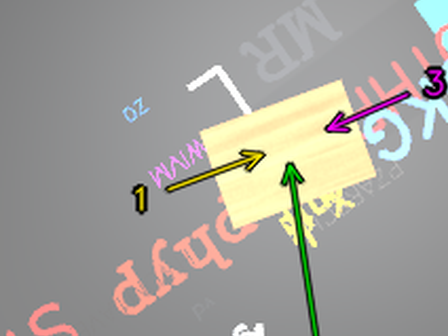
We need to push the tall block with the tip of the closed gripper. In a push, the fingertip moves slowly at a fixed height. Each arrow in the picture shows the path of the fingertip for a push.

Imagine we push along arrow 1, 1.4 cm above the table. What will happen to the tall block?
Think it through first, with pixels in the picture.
The push goes from (168, 189) to (261, 155).
In the picture, it goes mostly right.
The center of mass is at (287, 148).
The push's line passes through the center of mass.
Pushing right, through the center of mass, slides it with almost no turn.
Answer: It slides along with almost no turn.
